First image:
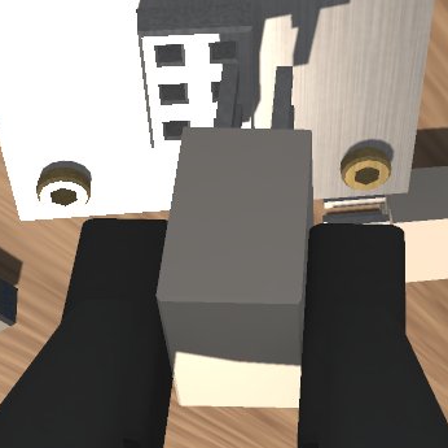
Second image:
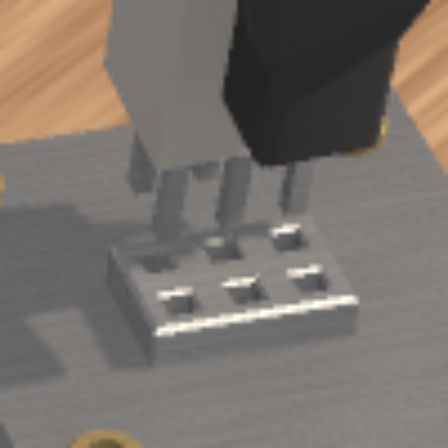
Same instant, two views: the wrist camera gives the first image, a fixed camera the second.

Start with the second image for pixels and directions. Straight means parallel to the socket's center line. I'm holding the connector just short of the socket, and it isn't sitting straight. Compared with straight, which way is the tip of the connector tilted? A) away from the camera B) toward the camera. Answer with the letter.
A
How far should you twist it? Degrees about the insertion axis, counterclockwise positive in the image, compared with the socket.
-2.5
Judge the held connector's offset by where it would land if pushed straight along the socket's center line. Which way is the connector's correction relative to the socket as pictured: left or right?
Right
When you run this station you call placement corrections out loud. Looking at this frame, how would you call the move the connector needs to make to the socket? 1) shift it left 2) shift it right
2
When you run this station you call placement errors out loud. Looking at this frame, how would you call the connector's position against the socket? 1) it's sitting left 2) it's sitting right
1
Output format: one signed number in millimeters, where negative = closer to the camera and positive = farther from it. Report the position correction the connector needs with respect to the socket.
-5.5
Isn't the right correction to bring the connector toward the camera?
Yes
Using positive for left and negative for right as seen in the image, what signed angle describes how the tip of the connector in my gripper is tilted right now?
3.8°
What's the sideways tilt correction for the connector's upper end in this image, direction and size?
Left, 3.8°
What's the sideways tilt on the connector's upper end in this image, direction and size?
Right, 3.8°
